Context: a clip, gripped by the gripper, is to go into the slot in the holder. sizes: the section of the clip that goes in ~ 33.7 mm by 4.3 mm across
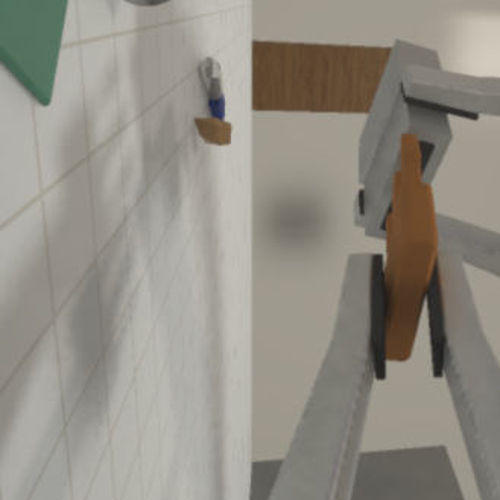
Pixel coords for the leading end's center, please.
(401, 180)
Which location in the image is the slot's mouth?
(406, 189)
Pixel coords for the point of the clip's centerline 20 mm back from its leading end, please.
(403, 227)
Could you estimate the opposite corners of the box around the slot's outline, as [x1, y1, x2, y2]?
[378, 139, 436, 233]
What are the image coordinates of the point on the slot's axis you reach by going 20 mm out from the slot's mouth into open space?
(411, 235)
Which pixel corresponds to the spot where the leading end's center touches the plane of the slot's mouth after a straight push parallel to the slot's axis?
(399, 165)
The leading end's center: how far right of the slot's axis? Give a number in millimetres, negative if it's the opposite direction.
-1.2
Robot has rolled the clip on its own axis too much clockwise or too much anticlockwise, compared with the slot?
anticlockwise
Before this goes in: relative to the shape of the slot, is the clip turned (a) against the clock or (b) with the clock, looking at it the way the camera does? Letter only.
a
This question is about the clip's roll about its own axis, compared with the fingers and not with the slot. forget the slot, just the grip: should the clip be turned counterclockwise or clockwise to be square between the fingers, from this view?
counterclockwise
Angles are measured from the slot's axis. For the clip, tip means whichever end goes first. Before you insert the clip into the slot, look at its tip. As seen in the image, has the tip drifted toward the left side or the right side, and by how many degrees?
The right side, 2 degrees
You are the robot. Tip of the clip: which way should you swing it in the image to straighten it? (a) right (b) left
b
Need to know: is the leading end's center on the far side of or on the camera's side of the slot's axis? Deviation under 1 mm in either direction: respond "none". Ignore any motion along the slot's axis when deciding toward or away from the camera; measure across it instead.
Camera's side
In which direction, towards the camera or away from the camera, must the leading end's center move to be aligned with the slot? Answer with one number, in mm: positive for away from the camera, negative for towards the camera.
8.9
